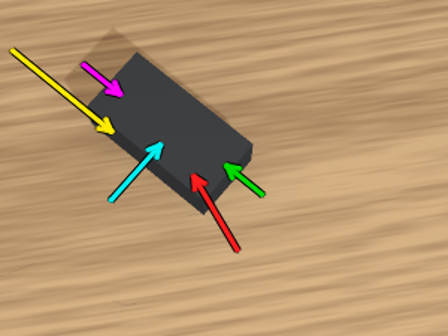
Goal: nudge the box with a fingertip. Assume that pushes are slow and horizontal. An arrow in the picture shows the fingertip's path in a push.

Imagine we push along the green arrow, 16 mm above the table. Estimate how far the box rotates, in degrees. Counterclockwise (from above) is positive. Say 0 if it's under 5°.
0
